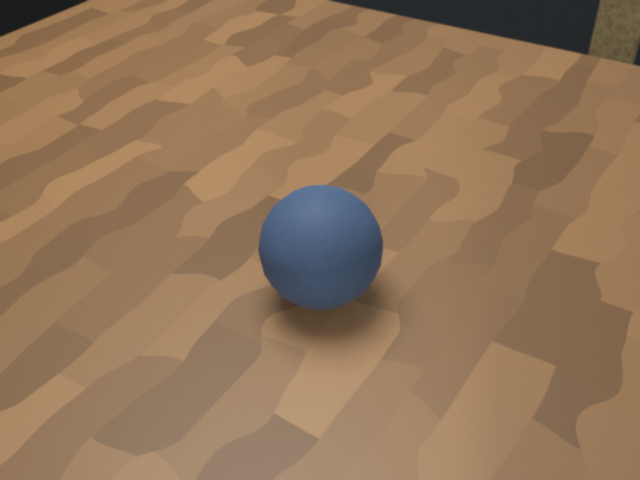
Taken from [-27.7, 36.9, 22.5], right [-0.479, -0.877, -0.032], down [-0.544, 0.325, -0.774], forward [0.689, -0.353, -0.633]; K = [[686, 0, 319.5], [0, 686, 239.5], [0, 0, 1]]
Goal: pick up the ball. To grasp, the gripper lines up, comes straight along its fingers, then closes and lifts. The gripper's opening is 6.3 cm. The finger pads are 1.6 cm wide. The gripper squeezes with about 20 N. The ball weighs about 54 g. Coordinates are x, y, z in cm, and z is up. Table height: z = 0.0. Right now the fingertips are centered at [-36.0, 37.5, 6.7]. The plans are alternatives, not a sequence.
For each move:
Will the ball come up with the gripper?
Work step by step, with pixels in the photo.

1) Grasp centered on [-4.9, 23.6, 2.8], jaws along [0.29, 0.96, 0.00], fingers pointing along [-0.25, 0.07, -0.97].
Open fingertips: [283, 219] and [410, 199]
Their height above the table: 2.8 cm
Way in: a finger hits the ball at [282, 201].
Answer: No.

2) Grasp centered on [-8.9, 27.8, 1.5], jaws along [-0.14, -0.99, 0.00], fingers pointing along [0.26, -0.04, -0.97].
Open fingertips: [240, 332] and [378, 293]
Their height above the table: 1.5 cm
Way in: a finger hits the ball at [375, 255].
Answer: No.

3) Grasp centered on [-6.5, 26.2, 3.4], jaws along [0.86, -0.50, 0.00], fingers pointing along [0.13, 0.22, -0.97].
Open fingertips: [314, 282] and [318, 193]
Their height above the table: 3.4 cm
Way in: clear.
The fingers overlap it by 2.2 cm from their tips.
Width at the pads: 5.3 cm
Once gripped, the pads press on it about 10° from head-on.
Weight: about 54 g
Center of mass: [320, 247]
The pads can hold that.
Answer: Yes.

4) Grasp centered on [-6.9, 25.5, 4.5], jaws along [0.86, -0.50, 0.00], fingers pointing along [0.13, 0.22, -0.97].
Open fingertips: [332, 264] and [333, 176]
Their height above the table: 4.5 cm
Way in: clear.
The fingers overlap it by 1.0 cm from their tips.
They meet a corner or a slope.
That's too steep for friction to hold.
Answer: No.

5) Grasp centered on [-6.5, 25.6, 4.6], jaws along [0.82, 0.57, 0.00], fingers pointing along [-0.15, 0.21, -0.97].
Open fingertips: [264, 193] and [394, 229]
Their height above the table: 4.6 cm
Way in: clear.
The fingers overlap it by 0.9 cm from their tips.
They meet a corner or a slope.
That's too steep for friction to hold.
Answer: No.

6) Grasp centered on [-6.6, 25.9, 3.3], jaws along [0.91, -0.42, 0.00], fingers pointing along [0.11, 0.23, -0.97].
Open fingertips: [317, 195] and [327, 284]
Their height above the table: 3.3 cm
Way in: clear.
The fingers overlap it by 2.3 cm from their tips.
Width at the pads: 5.3 cm
Once gripped, the pads press on it about 10° from head-on.
Weight: about 54 g
Center of mass: [320, 247]
The pads can hold that.
Answer: Yes.
